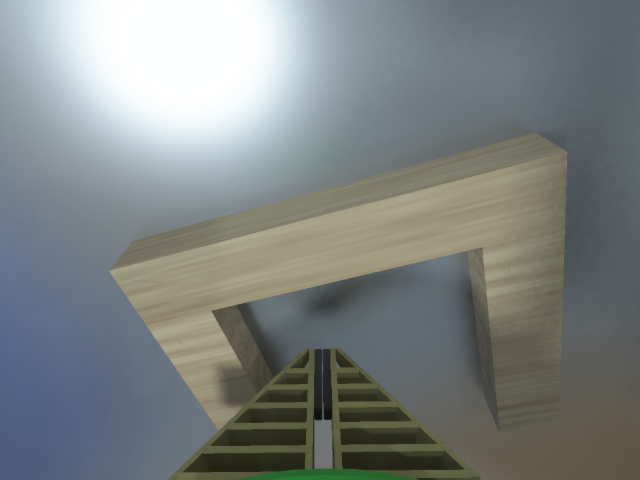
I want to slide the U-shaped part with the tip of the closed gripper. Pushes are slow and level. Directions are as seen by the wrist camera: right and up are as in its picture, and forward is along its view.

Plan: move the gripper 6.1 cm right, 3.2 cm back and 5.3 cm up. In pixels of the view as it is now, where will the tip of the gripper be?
[581, 167]

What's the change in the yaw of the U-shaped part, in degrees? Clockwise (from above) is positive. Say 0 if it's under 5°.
0

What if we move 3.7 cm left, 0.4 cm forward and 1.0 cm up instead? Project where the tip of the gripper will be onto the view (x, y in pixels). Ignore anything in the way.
[209, 319]
